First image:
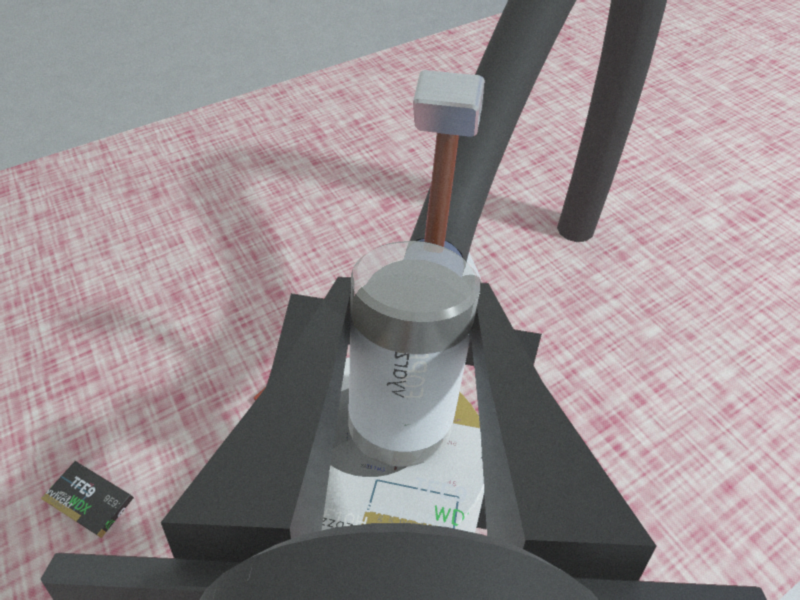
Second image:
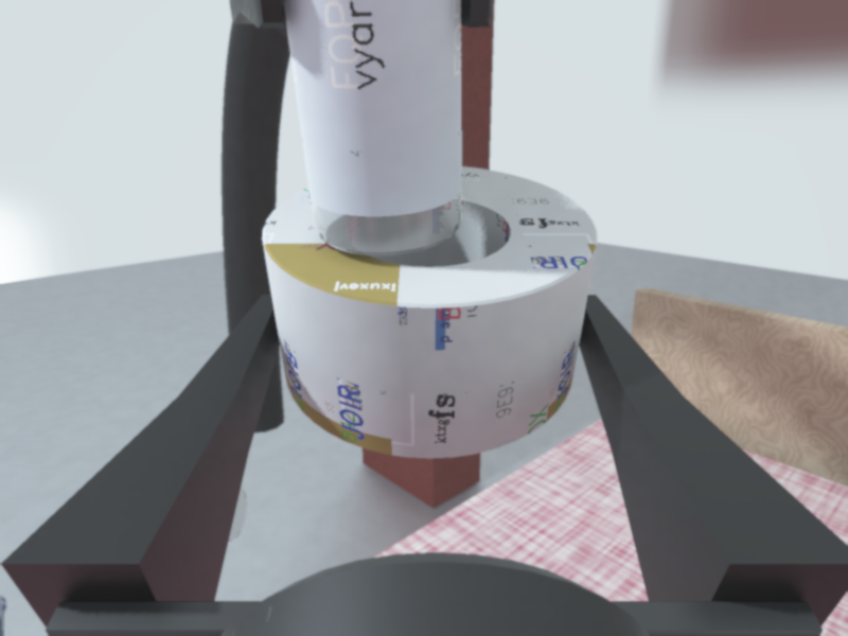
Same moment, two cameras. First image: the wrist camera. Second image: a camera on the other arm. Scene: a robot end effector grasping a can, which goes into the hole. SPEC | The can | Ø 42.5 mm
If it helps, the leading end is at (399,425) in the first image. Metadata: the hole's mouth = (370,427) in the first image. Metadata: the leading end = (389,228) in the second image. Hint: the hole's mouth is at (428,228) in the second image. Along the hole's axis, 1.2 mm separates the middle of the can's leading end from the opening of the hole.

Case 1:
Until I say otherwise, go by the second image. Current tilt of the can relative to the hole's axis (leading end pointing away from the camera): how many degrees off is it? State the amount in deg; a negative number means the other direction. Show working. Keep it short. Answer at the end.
If it were straight, the can would be seen about 65° from end-on
It's seen about 68° from end-on
Its tail end leans 68 - 65 = 3° farther from the camera, so its leading end points closer to the camera
Answer: -3

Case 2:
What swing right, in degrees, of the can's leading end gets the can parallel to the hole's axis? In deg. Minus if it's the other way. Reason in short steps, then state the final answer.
Leading end at (389,228)
50 mm back along its center line: (375,40)
If it were straight, that would be at (382,41)
The difference has a component of 7.0 px left
At about 4.04 px/mm, that's 7.0 / 4.04 = 1.7 mm
Its tail end leans asin(1.7 / 50) = 2° that way, so its leading end points right
Answer: -2

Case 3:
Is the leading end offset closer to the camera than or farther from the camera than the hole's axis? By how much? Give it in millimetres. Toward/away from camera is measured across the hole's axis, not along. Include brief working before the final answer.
The second image: leading end at (389,228), hole at (428,228)
The first image: leading end at (399,425), hole at (370,427)
Let g be the gap along the axis, d the offset away from the second image's camera, and s the offset to the right in the second image
s ≈ -11.7 mm
In the second image it looks -0.1 mm out along the axis: 0.91 g + 0.42 d + 0.02 s = -0.1
In the first image it looks 0.9 mm out along the axis: 0.65 g - 0.75 d + 0.16 s = 0.9
Solving: g = 1.3 mm, d = -2.5 mm
Answer: 2.5 mm closer
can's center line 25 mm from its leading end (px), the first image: (404,384)
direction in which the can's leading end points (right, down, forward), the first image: [-0.07, 0.77, 0.63]
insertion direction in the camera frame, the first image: [-0.04, 0.80, 0.60]
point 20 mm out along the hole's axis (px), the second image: (429,162)
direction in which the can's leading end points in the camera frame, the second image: [0.04, 0.86, 0.51]
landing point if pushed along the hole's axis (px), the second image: (389,232)
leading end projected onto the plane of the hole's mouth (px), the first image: (399,427)

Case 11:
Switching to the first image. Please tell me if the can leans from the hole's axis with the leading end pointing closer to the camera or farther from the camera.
farther

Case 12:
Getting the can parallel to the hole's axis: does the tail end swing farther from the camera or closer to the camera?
farther
